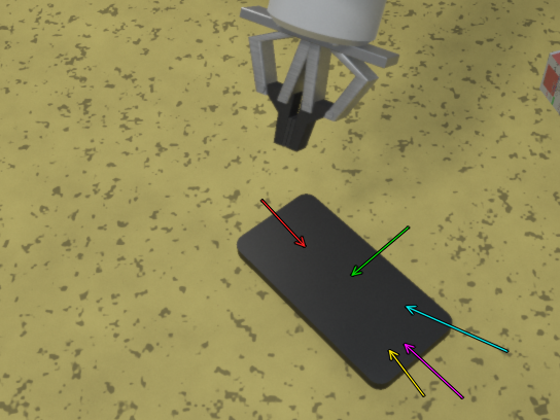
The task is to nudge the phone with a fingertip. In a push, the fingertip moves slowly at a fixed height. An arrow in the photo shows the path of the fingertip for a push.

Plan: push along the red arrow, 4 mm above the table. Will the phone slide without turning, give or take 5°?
Yes.
